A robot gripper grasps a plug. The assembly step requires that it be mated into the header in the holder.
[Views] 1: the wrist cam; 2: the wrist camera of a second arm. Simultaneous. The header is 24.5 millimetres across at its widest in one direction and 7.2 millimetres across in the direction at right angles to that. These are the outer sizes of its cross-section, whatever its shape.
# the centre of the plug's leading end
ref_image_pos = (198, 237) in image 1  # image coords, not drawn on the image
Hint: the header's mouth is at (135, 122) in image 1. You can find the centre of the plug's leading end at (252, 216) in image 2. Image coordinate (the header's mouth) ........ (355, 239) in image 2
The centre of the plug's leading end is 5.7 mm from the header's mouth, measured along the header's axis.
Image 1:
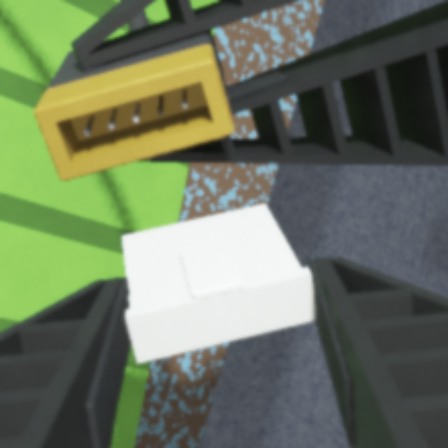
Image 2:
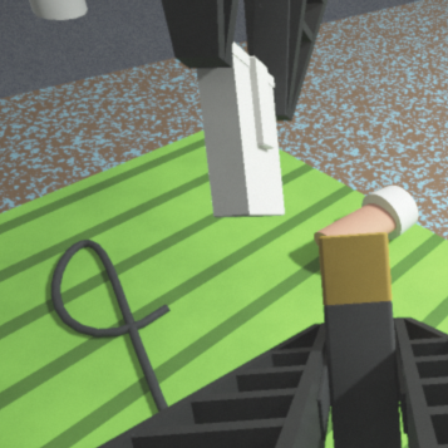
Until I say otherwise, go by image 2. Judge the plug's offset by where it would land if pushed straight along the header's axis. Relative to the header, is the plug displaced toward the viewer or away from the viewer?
Toward the viewer

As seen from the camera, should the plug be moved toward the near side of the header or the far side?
far

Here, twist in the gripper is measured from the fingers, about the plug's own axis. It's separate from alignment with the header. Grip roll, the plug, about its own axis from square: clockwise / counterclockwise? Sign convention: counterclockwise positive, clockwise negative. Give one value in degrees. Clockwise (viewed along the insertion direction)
5

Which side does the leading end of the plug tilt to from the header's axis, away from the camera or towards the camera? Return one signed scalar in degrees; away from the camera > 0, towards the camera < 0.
6

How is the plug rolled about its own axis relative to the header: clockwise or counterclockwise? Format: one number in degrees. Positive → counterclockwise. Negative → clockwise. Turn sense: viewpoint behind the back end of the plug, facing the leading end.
-6
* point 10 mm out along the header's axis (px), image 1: (132, 141)
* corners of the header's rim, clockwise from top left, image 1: (55, 122), (201, 81), (214, 122), (71, 162)
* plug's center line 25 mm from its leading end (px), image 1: (219, 303)
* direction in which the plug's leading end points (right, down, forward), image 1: [-0.21, -0.38, 0.90]
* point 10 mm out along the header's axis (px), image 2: (352, 192)
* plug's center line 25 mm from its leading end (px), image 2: (239, 87)
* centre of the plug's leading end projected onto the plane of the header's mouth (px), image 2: (255, 244)
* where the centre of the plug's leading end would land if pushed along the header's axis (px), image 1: (197, 224)

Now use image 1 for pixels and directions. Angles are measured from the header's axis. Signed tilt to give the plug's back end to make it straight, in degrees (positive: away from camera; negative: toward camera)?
+2°

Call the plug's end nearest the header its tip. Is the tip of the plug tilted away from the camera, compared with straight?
Yes
